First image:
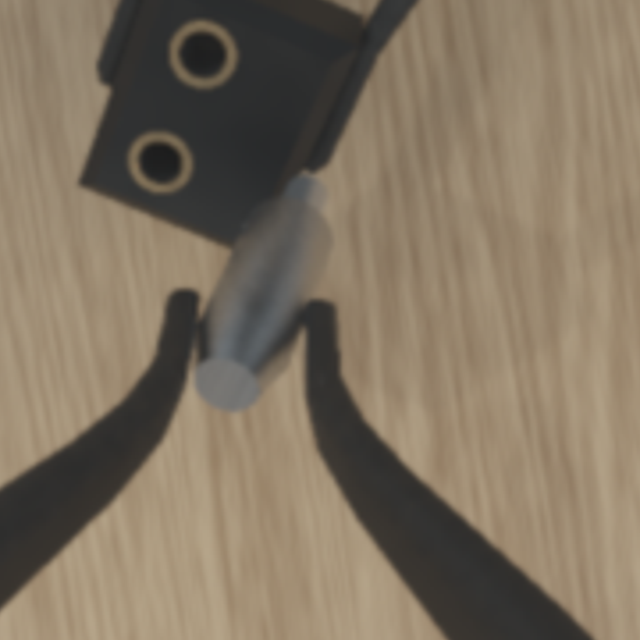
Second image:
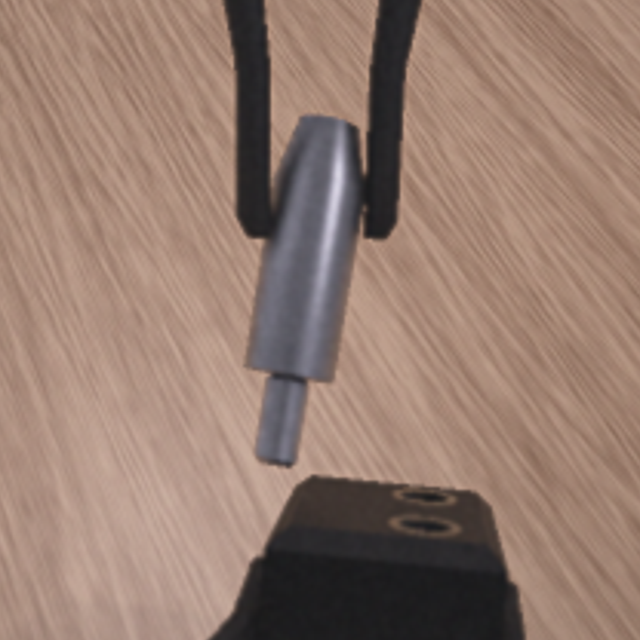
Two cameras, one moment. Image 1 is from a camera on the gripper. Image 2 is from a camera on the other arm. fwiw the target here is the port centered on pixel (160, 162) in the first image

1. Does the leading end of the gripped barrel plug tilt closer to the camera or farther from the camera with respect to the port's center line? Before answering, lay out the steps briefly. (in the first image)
If it were straight, the gripped barrel plug would be seen about 24° from end-on
It's seen about 33° from end-on
Its rear end leans 33 - 24 = 9° farther from the camera, so its leading end points closer to the camera
Answer: closer
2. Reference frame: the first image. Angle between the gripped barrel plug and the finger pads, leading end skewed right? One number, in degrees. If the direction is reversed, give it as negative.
12
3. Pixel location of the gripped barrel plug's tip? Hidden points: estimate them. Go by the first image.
(308, 190)
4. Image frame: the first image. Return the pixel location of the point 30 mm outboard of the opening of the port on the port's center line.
(113, 265)
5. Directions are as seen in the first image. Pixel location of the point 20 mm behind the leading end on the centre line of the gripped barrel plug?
(271, 278)
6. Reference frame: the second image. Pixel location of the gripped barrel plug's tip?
(274, 465)
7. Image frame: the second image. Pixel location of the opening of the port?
(424, 496)
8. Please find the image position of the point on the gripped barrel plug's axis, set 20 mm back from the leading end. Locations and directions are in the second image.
(301, 299)
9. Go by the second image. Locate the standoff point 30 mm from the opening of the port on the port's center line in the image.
(452, 252)
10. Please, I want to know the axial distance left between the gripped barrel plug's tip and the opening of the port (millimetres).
3.3
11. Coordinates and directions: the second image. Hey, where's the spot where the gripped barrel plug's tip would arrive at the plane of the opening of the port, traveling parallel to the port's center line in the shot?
(272, 491)
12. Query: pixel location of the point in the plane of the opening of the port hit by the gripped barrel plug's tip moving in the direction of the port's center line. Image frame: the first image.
(310, 180)
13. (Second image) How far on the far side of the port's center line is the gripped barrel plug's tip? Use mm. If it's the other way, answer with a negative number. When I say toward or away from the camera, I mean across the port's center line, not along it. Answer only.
-5.3
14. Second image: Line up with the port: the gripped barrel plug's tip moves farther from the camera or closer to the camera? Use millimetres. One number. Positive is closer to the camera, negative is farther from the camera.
-5.3
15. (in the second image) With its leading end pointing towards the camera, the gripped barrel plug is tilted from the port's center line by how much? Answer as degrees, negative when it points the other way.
10
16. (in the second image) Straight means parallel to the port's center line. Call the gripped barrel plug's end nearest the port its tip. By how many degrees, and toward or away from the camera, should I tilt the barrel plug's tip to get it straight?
10 degrees, away from the camera.
